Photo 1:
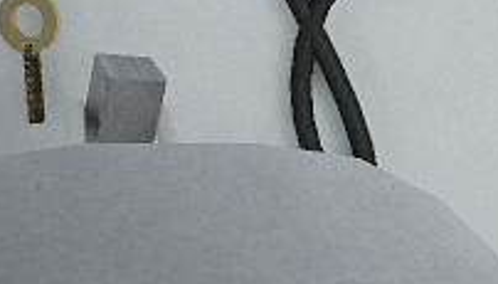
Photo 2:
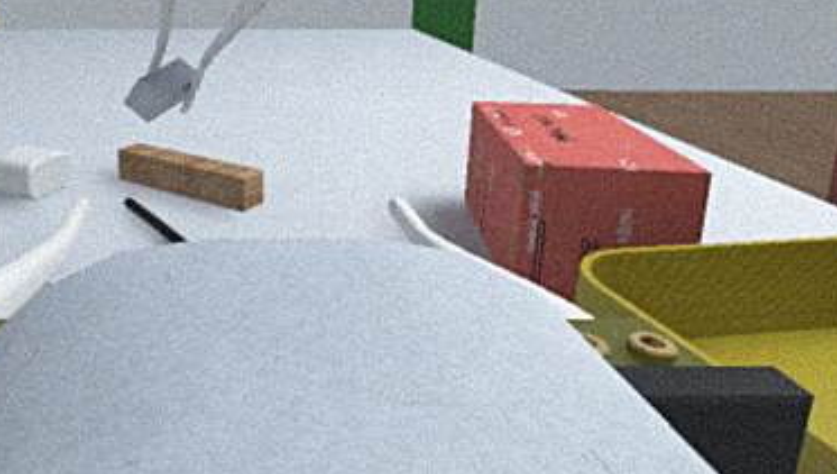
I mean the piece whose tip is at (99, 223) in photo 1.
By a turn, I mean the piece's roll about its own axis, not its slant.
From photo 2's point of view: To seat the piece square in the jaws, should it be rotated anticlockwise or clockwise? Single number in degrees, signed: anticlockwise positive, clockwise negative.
11
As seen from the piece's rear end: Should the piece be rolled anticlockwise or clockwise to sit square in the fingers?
clockwise
